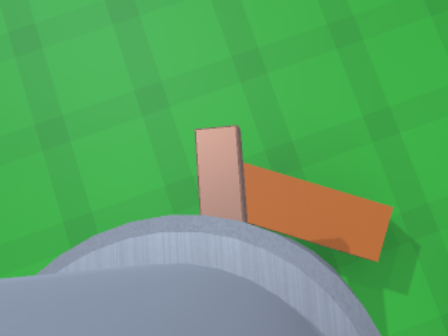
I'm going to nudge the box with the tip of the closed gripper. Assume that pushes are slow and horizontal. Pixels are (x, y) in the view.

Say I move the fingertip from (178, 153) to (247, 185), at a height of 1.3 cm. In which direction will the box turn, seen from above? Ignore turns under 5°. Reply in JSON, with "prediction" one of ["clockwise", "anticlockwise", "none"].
{"prediction": "none"}
